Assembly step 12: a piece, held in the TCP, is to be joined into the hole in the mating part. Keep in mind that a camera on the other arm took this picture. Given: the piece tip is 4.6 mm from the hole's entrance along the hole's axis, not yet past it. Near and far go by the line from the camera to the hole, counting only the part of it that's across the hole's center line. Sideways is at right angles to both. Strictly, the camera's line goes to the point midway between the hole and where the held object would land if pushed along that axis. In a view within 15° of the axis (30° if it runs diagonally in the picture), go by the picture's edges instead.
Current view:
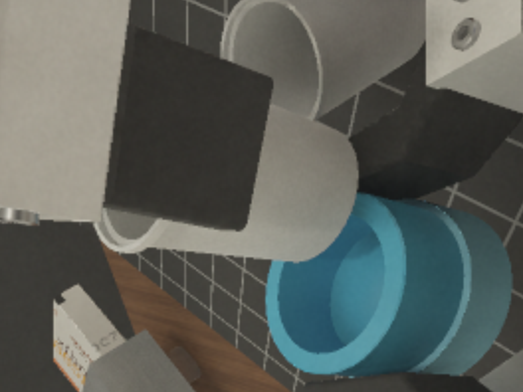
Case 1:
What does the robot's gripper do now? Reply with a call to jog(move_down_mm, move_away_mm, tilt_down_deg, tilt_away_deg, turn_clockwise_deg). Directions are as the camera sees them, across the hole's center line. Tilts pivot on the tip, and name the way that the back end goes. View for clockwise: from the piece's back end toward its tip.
jog(16.7, -8.4, 0, 0, 0)
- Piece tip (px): (306, 196)
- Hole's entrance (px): (326, 284)
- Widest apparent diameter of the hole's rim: 144 px
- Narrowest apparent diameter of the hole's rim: 102 px
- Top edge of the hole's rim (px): (347, 213)
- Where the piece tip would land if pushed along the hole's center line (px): (321, 200)
